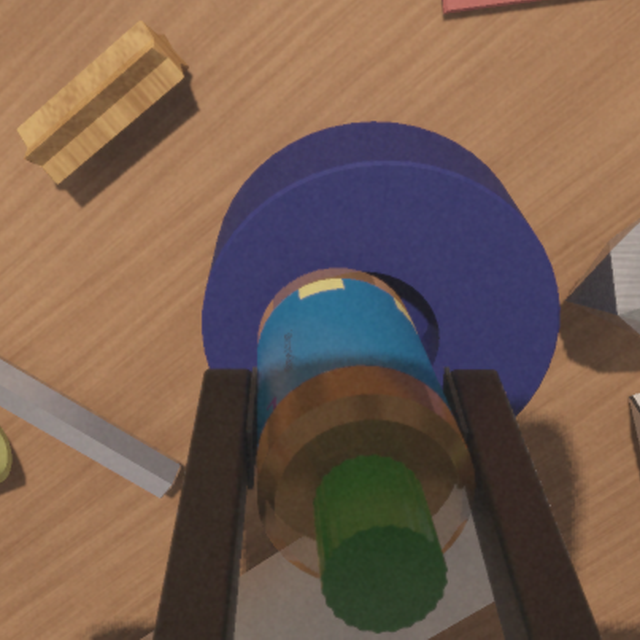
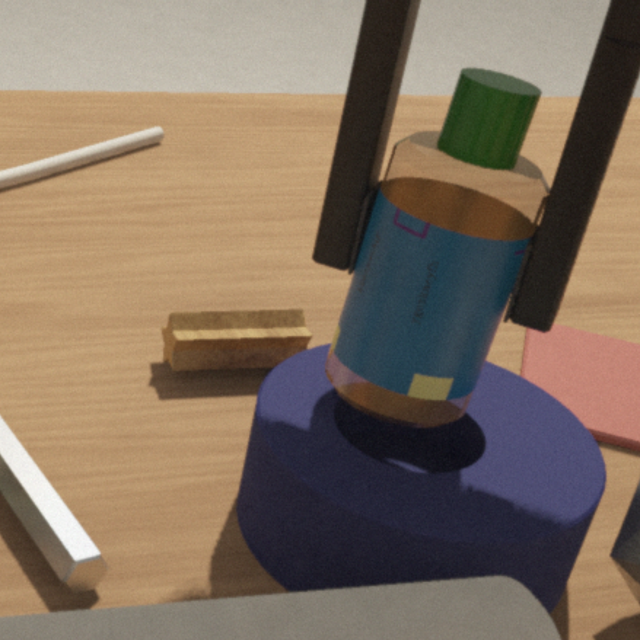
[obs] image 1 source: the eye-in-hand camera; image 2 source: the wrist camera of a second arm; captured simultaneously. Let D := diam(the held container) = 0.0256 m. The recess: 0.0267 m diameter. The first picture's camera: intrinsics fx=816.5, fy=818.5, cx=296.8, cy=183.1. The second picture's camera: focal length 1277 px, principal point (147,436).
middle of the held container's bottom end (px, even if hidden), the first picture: (334,336)
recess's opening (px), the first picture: (361,341)
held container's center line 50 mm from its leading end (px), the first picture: (375,538)
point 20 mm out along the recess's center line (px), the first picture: (370,413)
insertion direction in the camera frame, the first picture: [0.00, -0.35, 0.94]
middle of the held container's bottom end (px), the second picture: (392,395)
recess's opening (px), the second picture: (409,427)
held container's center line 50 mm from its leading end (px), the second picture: (487,120)
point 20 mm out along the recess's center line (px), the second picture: (437,328)
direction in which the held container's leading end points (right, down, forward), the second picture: [-0.20, 0.84, 0.50]
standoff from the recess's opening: 3.3 mm
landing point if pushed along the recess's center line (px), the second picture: (388,410)
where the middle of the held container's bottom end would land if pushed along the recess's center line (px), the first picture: (333,326)

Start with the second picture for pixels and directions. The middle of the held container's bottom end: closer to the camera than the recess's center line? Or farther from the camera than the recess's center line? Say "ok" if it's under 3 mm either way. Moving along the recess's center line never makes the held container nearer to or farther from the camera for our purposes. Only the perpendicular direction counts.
farther

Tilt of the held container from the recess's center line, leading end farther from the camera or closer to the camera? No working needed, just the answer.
closer

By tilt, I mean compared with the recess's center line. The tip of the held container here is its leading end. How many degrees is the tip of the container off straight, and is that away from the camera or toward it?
6°, toward the camera

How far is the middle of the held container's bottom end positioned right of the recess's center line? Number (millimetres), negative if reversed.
-4.4

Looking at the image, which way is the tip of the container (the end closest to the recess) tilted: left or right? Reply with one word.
left

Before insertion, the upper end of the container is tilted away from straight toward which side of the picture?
Right

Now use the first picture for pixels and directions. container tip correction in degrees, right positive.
3

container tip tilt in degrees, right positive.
-3

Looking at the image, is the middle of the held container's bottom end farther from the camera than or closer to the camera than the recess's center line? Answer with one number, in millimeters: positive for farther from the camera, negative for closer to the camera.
-3.5

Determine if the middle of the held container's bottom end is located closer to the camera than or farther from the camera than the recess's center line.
closer
